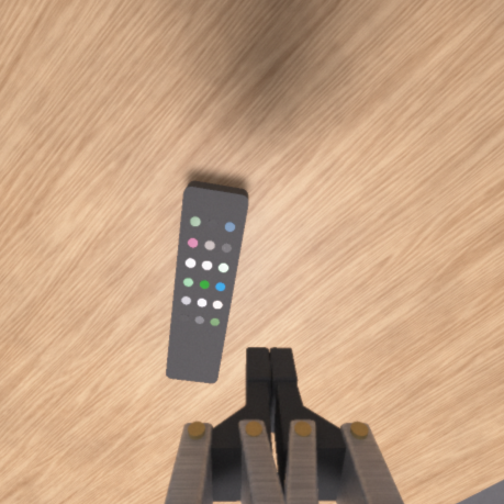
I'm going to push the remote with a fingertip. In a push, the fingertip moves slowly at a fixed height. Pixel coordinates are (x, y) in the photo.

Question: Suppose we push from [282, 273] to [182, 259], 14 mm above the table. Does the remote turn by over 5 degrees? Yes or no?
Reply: Yes
